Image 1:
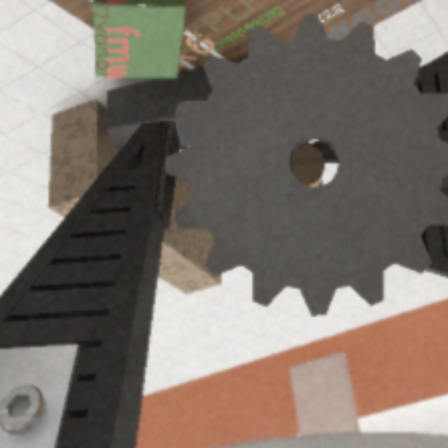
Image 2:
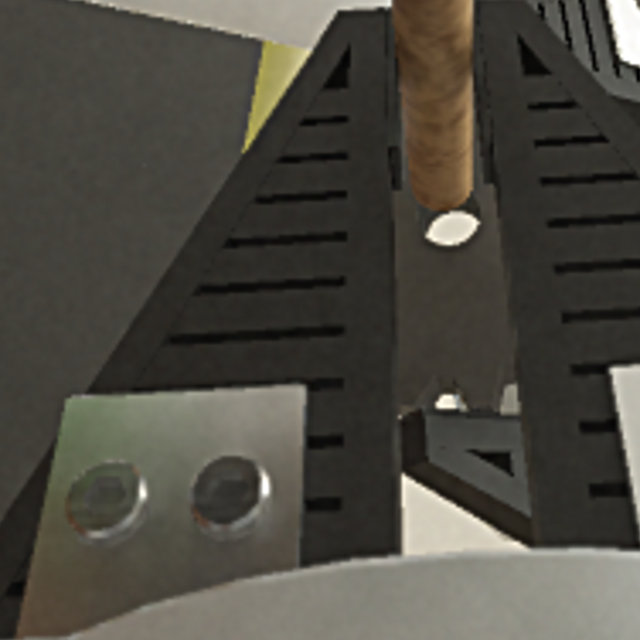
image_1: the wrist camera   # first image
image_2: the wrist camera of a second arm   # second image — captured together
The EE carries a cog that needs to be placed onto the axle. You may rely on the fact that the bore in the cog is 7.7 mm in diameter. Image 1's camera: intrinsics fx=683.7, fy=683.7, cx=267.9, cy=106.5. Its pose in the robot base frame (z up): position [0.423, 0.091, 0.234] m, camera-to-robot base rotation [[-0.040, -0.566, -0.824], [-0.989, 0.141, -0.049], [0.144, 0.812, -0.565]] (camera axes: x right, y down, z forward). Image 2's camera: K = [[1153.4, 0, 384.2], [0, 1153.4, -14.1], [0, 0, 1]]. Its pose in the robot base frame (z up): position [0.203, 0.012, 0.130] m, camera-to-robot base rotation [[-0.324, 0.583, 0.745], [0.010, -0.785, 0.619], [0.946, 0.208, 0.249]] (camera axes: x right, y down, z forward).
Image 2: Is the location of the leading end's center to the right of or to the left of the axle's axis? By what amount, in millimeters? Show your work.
Leading end at (448, 214), axle at (441, 182)
Gap along the axis ≈ 5.8 mm
Pushed straight on, it lands at (447, 194)
Its miss has a component of 5.5 px to the right
Scale that way ≈ 8.35 px/mm
Offset = 5.5 / 8.35 = 0.7 mm
Final answer: 0.7 mm right
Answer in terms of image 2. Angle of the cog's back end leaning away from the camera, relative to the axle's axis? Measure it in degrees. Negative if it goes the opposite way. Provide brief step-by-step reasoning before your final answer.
Leading end at (448, 214)
10 mm back along its center line: (456, 242)
If it were straight, that would be at (450, 245)
The difference has a component of 2.9 px further from the camera
At about 7.26 px/mm, that's 2.9 / 7.26 = 0.4 mm
Its back end leans asin(0.4 / 10) = 2° that way, so its leading end points nearer to the camera
Final answer: 2
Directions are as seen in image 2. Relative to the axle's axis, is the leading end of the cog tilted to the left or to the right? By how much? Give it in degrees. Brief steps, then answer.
Leading end at (448, 214)
10 mm back along its center line: (456, 242)
If it were straight, that would be at (450, 245)
The difference has a component of 6.6 px to the right
At about 7.66 px/mm, that's 6.6 / 7.66 = 0.9 mm
Its back end leans asin(0.9 / 10) = 5° that way, so its leading end points to the left
Final answer: 5° left
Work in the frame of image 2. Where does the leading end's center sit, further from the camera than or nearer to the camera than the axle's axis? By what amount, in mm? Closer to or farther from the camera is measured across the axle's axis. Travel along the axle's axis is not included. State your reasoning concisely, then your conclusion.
Leading end at (448, 214), axle at (441, 182)
Gap along the axis ≈ 5.8 mm
Pushed straight on, it lands at (447, 194)
Its miss has a component of 12.2 px nearer to the camera
Scale that way ≈ 7.69 px/mm
Offset = 12.2 / 7.69 = 1.6 mm
Final answer: 1.6 mm nearer
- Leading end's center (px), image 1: (314, 163)
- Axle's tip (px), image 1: (304, 164)
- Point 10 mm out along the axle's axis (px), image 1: (304, 157)
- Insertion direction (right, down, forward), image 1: [0.04, 0.20, 0.98]
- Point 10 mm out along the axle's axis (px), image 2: (443, 216)
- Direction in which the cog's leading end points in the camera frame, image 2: [-0.15, -0.53, -0.83]
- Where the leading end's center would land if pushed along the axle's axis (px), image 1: (313, 167)
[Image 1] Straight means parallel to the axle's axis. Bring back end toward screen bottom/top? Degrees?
Toward screen top, 5°
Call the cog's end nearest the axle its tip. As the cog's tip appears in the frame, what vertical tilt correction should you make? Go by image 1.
Tip tilted down
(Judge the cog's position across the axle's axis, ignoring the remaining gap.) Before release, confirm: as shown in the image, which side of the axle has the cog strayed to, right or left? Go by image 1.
Right
